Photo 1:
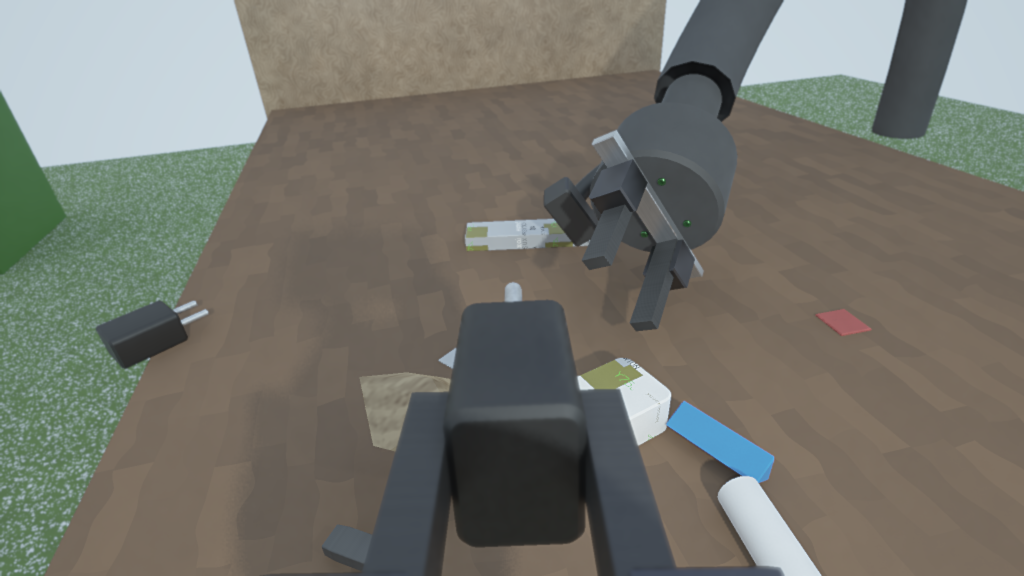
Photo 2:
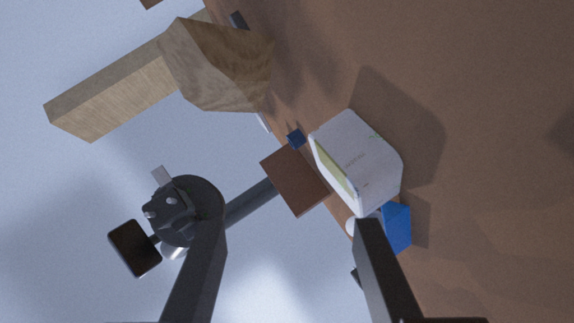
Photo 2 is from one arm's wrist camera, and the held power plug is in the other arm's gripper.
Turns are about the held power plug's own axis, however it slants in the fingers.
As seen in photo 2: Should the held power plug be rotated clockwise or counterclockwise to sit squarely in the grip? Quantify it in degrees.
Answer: counterclockwise, 2°
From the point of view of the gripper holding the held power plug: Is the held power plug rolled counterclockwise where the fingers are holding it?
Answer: yes
